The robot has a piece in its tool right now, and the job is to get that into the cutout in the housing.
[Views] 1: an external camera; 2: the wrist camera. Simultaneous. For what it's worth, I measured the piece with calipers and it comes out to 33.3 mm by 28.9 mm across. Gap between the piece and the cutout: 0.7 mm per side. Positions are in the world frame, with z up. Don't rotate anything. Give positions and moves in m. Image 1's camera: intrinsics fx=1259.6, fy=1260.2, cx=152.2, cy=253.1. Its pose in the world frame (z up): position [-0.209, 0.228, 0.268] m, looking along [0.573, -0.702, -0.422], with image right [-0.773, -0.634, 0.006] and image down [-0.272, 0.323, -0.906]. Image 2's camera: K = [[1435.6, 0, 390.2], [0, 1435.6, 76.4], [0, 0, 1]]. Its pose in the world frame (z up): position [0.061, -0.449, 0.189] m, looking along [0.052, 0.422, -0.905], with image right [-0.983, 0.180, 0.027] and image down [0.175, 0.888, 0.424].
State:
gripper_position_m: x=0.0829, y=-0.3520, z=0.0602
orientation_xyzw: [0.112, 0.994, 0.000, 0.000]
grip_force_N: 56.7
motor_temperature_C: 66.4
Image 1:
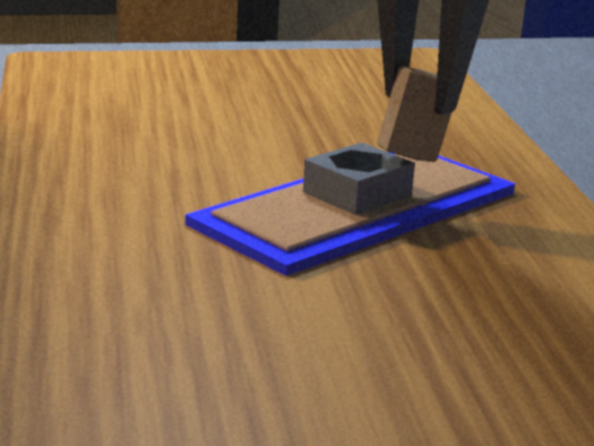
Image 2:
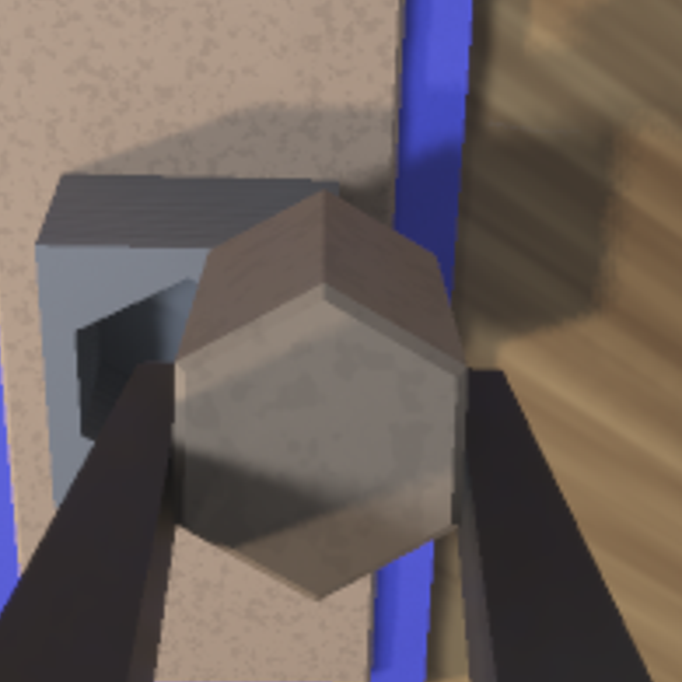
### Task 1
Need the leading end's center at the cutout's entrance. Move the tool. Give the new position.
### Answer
x=0.1036, y=-0.3402, z=0.0547
